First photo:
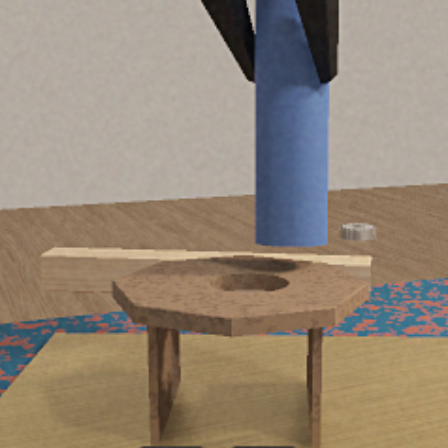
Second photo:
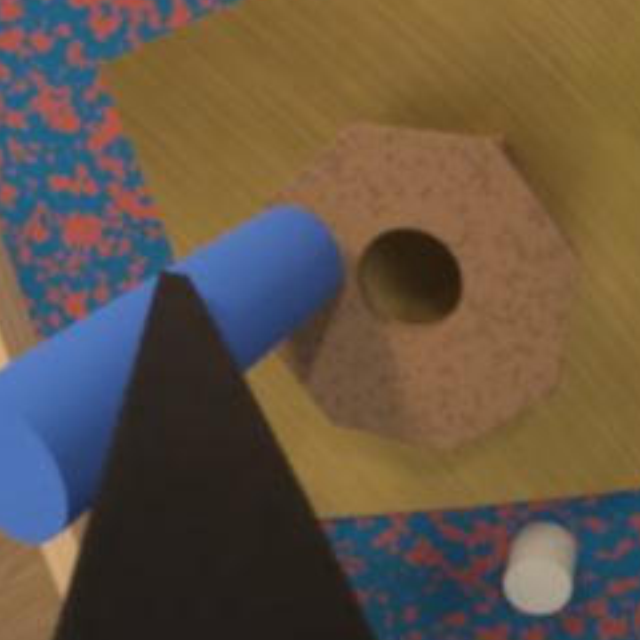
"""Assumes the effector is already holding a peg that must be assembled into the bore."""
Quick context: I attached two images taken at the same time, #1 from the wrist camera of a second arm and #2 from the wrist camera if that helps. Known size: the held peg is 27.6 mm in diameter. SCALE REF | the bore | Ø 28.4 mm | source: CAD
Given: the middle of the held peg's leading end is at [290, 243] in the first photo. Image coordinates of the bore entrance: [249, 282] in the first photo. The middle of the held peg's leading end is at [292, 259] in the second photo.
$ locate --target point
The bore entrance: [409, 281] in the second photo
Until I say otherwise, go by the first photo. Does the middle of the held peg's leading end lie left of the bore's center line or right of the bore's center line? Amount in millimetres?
right, 15 mm
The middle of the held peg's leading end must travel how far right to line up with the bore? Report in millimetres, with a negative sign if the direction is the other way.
-15
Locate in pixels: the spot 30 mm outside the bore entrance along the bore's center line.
[249, 198]
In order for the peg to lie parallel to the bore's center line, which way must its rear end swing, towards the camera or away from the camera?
towards
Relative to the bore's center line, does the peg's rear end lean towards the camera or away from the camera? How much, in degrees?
away, 6 degrees
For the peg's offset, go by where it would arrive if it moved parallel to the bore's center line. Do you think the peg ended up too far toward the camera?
No
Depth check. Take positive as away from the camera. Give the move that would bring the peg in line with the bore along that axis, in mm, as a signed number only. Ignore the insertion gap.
-25
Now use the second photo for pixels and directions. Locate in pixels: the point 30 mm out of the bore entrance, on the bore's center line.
[381, 322]
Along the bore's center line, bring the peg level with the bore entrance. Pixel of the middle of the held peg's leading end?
[303, 249]
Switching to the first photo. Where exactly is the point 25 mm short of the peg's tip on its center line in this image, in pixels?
[291, 177]
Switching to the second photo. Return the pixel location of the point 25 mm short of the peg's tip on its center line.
[246, 292]
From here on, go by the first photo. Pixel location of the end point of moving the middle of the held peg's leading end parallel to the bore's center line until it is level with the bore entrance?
[290, 267]
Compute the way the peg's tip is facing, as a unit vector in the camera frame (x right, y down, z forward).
[0.00, 0.99, 0.12]
